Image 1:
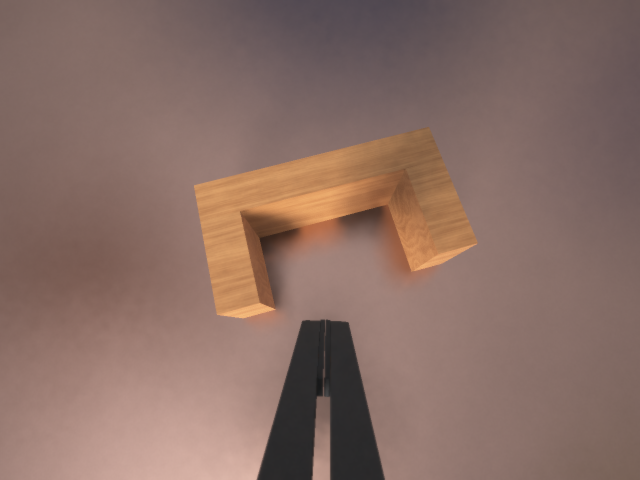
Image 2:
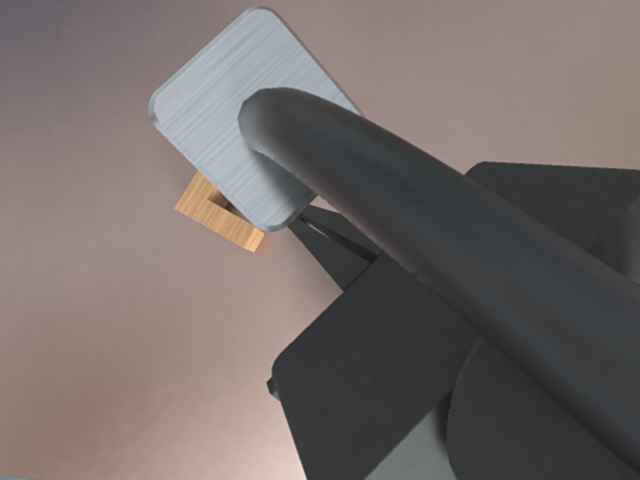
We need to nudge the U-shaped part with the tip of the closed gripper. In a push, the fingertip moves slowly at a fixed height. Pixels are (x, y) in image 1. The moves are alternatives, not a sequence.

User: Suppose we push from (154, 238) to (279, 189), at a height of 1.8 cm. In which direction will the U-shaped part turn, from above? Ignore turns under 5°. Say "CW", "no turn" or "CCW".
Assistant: CW

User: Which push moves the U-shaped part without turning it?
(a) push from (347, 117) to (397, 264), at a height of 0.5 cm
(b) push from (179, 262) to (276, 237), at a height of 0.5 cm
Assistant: (b)
